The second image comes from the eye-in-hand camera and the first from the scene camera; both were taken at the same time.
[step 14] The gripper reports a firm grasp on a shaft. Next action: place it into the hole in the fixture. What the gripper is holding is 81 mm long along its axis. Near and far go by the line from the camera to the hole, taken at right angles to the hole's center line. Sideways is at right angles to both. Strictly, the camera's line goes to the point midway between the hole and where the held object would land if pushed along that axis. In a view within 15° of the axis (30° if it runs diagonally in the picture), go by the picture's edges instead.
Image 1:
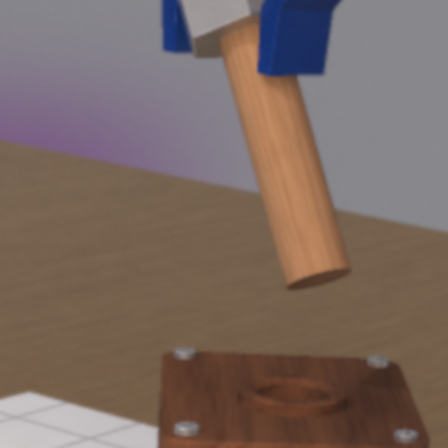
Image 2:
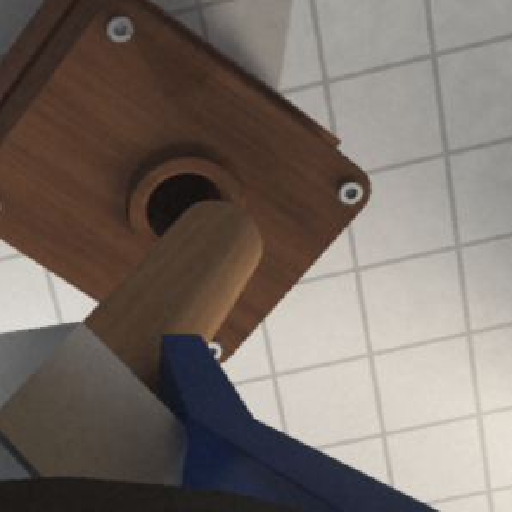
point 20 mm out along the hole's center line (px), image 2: (209, 254)
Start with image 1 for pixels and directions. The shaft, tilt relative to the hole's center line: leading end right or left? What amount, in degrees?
right, 19 deg
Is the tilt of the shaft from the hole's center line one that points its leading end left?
no
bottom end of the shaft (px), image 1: (319, 279)
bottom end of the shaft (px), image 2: (218, 240)
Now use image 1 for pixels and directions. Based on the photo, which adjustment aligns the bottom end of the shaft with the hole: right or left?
left
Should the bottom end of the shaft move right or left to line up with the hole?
left
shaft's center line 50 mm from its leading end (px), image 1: (263, 78)
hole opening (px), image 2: (186, 211)
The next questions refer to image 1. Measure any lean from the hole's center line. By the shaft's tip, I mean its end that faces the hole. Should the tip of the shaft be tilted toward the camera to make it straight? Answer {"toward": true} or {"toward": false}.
{"toward": false}
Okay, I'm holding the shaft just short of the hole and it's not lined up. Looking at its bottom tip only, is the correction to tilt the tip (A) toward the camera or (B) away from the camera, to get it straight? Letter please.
B
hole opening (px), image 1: (293, 389)
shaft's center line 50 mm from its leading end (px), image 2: (106, 386)
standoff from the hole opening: 26 mm
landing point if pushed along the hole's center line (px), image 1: (311, 385)
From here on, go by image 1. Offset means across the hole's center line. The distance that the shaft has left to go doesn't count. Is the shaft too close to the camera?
No.
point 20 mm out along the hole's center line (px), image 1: (299, 305)
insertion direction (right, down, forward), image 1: [-0.10, 0.97, 0.21]
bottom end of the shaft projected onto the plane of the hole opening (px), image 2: (187, 187)
